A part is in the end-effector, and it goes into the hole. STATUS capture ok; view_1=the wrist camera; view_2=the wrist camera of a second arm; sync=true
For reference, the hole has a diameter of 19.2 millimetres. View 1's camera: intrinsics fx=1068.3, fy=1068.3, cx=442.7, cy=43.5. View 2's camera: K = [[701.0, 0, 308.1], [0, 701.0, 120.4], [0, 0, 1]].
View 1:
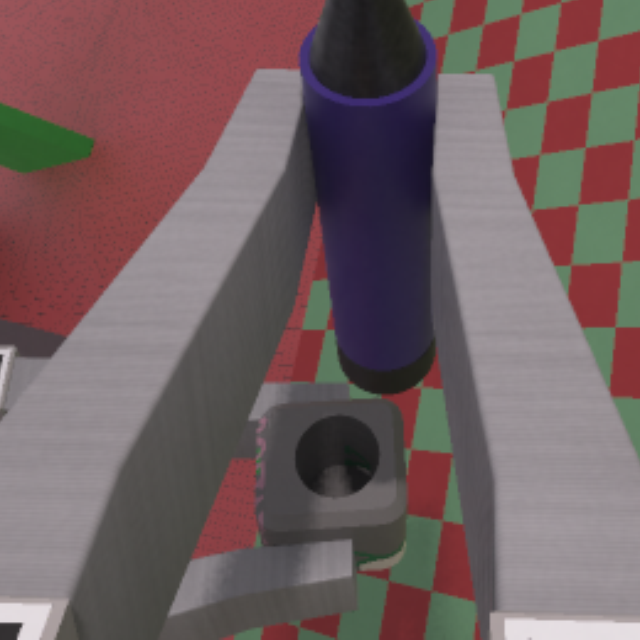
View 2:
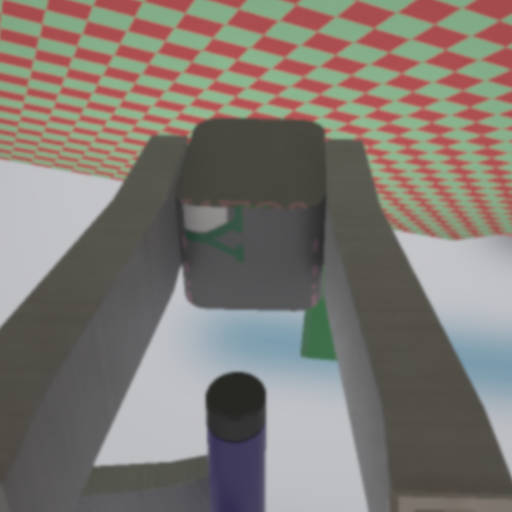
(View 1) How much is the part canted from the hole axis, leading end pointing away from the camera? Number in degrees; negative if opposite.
1
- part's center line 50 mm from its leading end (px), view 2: [237, 501]
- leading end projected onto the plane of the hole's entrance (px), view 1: [386, 490]
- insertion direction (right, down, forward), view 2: [0.02, -0.86, -0.50]
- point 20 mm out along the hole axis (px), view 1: [334, 413]
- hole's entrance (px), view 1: [337, 455]
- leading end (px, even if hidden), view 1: [387, 351]
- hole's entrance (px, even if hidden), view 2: [259, 259]
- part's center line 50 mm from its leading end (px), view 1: [376, 185]
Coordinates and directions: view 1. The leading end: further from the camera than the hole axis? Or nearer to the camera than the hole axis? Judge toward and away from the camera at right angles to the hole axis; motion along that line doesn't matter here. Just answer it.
nearer
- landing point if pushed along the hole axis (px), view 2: [227, 229]
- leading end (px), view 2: [235, 393]
